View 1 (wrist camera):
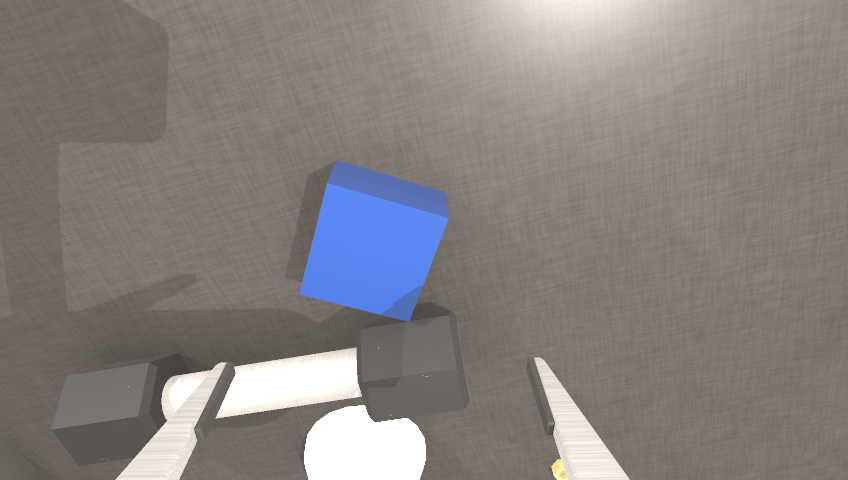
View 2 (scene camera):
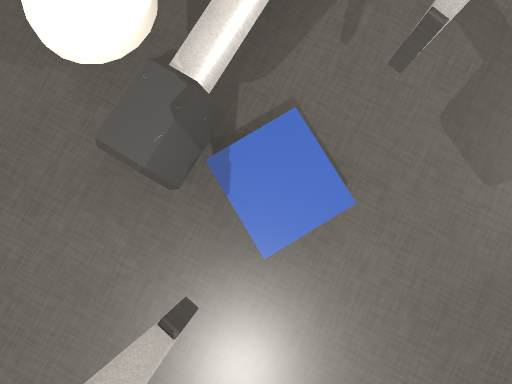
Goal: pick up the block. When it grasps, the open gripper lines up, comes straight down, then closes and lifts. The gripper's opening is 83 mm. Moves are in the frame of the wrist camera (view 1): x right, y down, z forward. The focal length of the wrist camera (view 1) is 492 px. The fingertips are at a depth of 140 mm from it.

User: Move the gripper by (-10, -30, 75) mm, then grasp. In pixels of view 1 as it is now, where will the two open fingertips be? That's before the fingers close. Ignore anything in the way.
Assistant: (278, 253) and (468, 250)

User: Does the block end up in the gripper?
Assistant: Yes.

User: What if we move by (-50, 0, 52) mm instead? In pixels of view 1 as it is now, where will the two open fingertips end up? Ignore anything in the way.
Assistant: (158, 332) and (372, 329)
